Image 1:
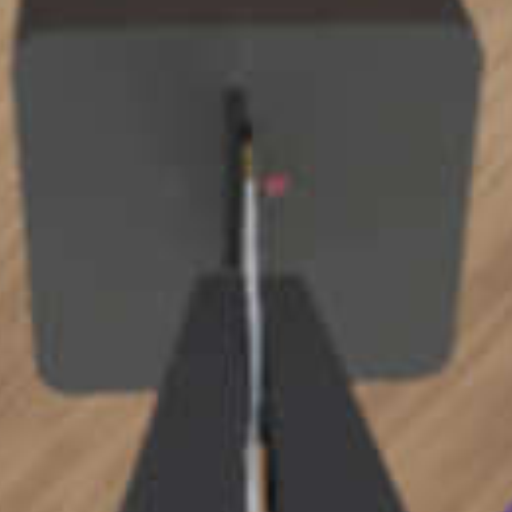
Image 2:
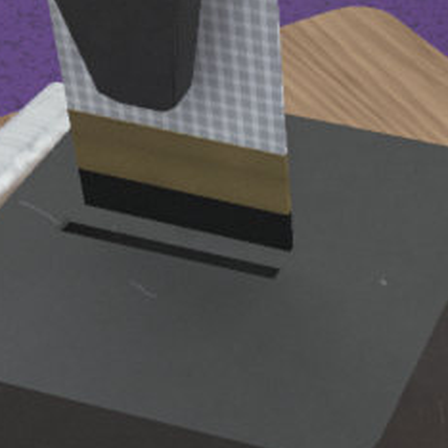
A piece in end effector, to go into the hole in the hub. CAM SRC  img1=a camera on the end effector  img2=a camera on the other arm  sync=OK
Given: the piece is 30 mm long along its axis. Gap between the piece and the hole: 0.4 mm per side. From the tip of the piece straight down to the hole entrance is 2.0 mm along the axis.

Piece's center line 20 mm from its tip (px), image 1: (250, 344)
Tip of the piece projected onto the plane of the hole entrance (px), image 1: (244, 197)
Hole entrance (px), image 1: (234, 184)
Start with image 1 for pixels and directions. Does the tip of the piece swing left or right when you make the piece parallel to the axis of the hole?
Left
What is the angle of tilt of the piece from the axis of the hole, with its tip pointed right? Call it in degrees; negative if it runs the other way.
3
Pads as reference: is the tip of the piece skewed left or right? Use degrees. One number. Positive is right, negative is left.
0
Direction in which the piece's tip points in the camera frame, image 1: [-0.06, -0.55, 0.83]
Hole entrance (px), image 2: (169, 247)
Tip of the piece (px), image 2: (187, 225)
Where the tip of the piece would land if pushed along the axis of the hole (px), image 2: (189, 244)
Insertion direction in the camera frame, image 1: [-0.11, -0.54, 0.83]
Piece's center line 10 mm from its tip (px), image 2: (175, 129)
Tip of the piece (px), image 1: (246, 208)
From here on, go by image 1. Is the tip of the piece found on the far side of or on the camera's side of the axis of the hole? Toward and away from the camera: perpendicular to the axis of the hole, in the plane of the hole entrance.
Far side
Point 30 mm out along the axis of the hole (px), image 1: (259, 393)
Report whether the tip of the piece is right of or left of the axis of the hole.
Right
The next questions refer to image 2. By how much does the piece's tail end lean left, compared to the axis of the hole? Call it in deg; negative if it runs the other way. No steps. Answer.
1
